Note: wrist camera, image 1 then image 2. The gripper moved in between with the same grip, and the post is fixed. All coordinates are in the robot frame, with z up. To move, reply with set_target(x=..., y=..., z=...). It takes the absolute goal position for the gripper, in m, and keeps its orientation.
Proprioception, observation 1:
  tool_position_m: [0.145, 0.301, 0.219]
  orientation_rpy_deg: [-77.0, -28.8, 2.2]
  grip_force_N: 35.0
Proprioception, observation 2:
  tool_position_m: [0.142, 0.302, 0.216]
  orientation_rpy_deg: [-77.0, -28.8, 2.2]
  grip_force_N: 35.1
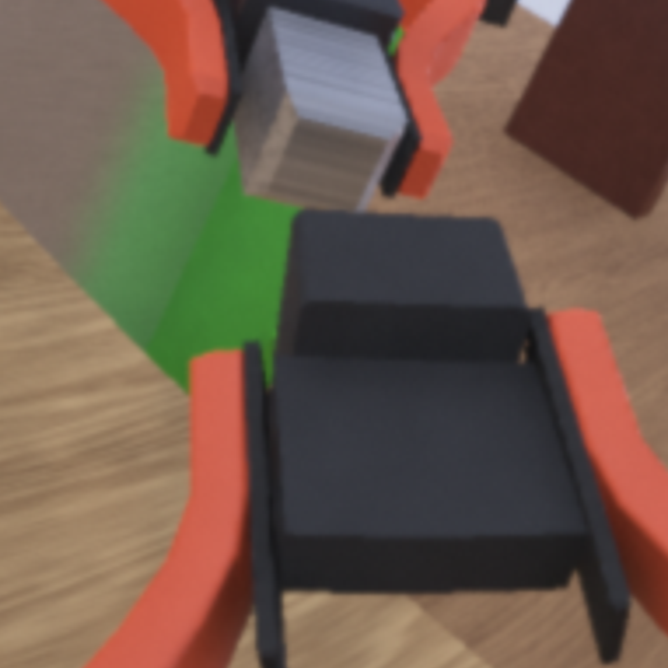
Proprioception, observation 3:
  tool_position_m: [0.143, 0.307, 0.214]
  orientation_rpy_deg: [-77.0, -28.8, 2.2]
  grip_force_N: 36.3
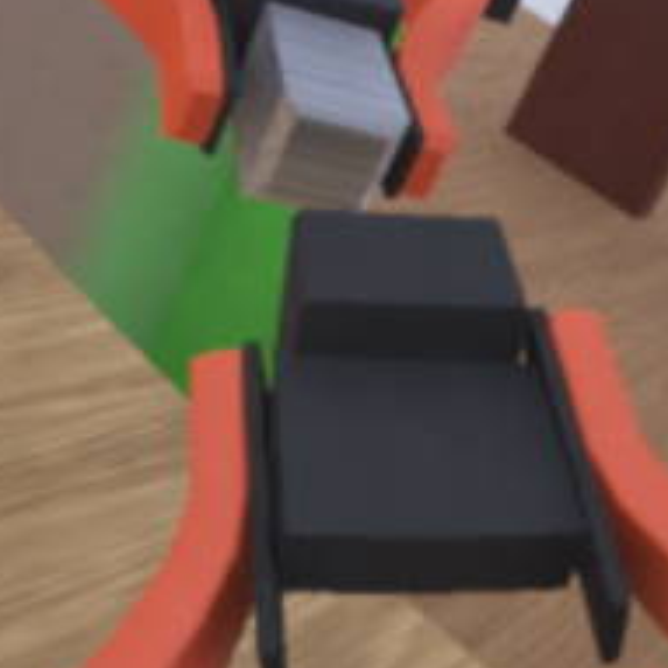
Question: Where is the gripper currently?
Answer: [0.143, 0.307, 0.214]
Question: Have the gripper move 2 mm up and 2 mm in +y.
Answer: set_target(x=0.143, y=0.309, z=0.216)
